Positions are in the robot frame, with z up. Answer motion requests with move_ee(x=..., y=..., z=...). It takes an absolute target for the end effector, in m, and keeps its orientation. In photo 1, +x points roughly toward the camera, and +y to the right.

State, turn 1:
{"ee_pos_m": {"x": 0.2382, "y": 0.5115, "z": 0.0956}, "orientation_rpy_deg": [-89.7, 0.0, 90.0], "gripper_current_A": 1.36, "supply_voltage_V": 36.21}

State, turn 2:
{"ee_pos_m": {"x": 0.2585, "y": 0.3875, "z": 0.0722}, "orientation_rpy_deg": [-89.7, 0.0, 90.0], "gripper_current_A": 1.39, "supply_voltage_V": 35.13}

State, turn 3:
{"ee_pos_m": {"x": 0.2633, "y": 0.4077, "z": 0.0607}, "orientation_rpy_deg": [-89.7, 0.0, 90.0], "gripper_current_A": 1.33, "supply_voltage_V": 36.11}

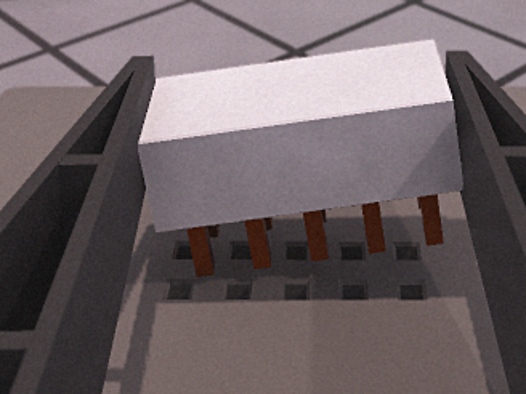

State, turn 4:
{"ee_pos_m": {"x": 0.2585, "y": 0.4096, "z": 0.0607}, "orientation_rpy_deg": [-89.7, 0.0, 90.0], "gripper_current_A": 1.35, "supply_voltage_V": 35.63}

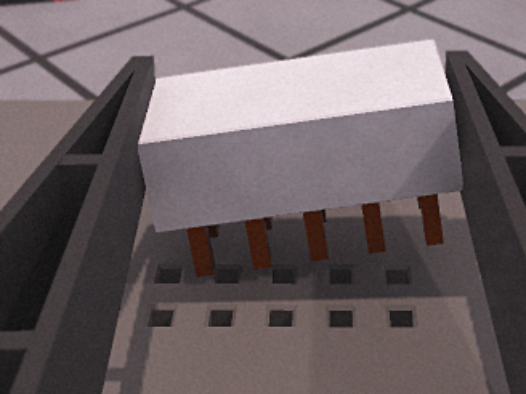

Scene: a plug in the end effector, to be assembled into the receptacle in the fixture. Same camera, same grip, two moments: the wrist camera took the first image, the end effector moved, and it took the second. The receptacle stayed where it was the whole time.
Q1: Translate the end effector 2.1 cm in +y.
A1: move_ee(x=0.2585, y=0.4306, z=0.0607)

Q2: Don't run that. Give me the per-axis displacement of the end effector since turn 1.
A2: {"x": 0.0203, "y": -0.1019, "z": -0.0349}
